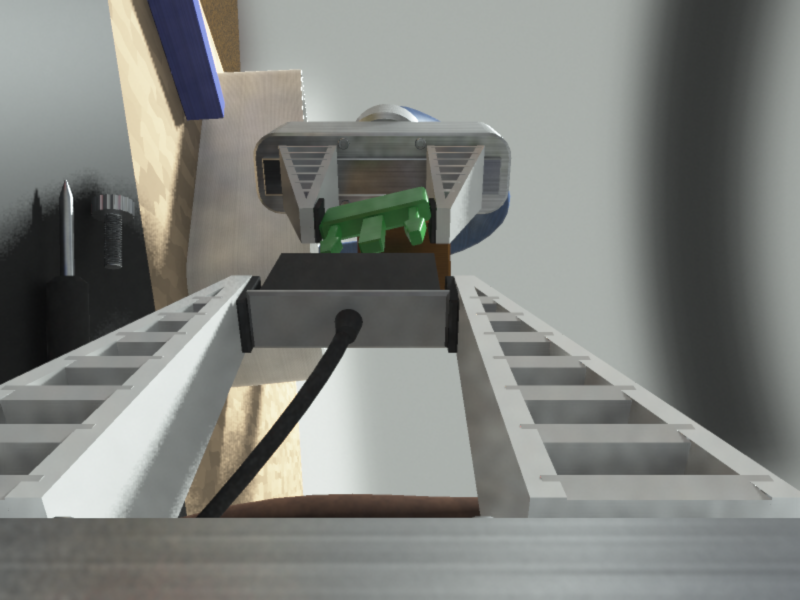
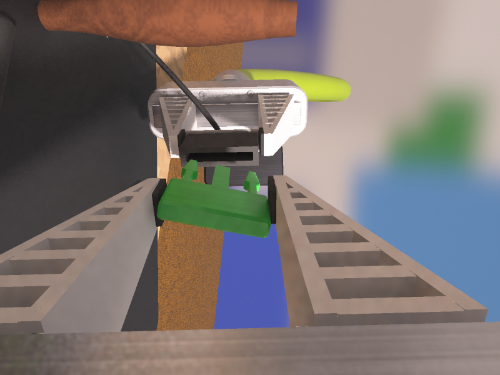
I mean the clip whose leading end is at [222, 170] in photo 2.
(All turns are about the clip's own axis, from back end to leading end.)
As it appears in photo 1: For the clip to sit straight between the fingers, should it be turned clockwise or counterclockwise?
Clockwise
